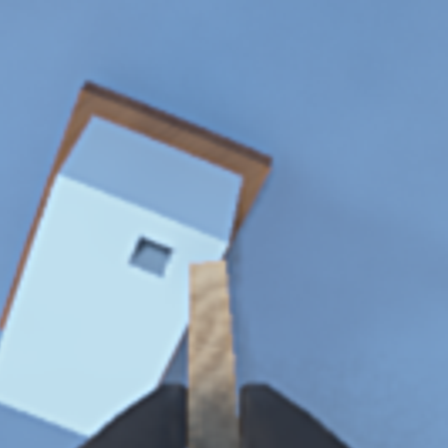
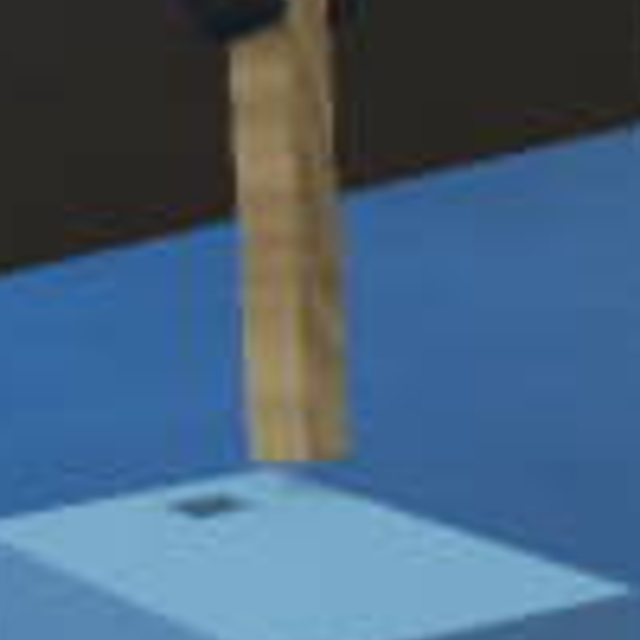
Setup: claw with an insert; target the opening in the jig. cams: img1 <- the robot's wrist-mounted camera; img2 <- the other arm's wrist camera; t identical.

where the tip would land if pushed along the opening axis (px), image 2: [300, 482]
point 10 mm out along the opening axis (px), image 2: [208, 412]
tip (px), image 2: [299, 461]
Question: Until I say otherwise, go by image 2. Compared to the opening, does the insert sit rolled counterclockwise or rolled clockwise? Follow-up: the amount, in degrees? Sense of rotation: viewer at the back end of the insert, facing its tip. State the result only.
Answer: counterclockwise, 24°
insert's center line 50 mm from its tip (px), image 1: [213, 420]
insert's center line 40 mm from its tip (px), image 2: [281, 91]
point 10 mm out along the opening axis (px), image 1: [142, 283]
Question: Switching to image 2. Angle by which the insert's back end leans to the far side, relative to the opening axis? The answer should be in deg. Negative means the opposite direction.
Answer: 10
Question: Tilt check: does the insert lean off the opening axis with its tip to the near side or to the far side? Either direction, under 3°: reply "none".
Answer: near side
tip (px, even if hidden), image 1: [207, 276]
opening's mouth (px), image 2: [214, 505]
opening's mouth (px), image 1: [151, 257]
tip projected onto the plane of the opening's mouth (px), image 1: [208, 270]
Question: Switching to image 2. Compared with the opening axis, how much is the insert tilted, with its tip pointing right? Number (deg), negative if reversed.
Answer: -1
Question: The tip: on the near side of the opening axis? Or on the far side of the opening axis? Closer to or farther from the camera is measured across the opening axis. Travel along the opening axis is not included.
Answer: far side
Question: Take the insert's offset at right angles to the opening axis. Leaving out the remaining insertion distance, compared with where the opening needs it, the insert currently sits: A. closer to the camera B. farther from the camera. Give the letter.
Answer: B
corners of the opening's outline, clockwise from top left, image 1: [140, 236], [175, 250], [162, 278], [127, 265]
